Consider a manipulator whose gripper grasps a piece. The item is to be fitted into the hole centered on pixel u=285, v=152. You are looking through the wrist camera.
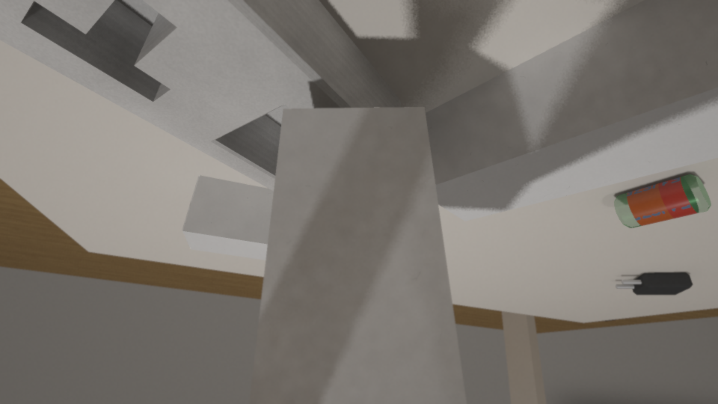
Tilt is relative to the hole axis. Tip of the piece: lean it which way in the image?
Right
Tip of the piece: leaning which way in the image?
Left
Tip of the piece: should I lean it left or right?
Right.
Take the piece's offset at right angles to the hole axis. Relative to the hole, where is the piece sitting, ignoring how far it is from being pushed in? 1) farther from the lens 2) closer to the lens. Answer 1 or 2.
2
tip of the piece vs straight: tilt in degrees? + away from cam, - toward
+4°
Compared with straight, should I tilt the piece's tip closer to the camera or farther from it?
Closer to the camera.
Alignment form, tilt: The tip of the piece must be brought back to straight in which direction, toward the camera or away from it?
The tip must be brought back 4° toward the camera.
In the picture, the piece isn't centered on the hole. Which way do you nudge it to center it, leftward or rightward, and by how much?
Leftward, 23 mm
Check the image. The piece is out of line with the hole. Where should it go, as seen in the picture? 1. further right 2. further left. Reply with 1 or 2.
2
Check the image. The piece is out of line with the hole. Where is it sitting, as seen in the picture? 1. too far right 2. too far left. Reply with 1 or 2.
1
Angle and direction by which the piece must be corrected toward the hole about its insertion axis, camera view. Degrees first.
35° counterclockwise
